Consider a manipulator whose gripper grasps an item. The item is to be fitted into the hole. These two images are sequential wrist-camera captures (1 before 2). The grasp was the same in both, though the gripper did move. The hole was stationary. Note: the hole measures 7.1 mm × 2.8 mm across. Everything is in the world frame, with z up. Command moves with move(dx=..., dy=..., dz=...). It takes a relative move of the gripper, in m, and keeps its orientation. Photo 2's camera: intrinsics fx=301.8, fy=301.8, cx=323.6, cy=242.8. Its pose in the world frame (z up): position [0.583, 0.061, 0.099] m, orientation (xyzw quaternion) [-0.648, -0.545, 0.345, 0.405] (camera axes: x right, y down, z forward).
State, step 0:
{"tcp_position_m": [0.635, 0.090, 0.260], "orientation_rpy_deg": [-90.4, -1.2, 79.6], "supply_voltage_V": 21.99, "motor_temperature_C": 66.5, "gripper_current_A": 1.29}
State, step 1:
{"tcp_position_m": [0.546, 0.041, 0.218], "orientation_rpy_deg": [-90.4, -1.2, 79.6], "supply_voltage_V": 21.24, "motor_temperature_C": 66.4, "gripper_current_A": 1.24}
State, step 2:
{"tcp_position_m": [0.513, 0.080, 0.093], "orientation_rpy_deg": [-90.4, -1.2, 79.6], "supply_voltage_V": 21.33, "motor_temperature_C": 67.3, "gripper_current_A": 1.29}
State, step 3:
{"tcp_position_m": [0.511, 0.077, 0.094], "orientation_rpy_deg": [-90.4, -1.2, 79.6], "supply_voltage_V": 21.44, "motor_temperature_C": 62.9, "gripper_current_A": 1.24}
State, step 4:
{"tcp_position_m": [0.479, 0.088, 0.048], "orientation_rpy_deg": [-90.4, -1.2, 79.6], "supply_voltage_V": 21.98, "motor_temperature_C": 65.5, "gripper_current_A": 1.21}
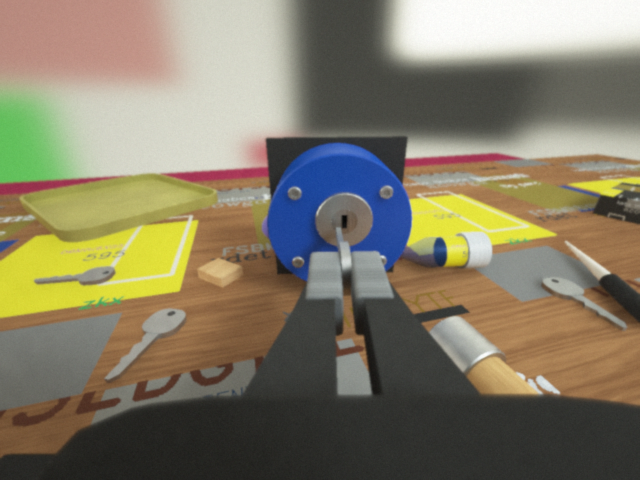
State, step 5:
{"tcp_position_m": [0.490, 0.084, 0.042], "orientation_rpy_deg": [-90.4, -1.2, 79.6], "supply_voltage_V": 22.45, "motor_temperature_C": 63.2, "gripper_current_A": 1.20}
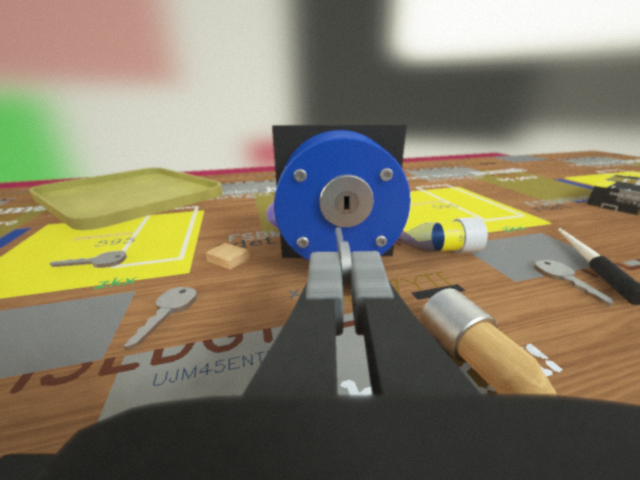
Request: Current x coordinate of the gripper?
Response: 0.490 m
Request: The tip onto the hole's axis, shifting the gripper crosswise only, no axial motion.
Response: move(dx=0.001, dy=0.005, dz=0.009)
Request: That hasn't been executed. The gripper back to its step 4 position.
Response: move(dx=-0.011, dy=0.004, dz=0.006)
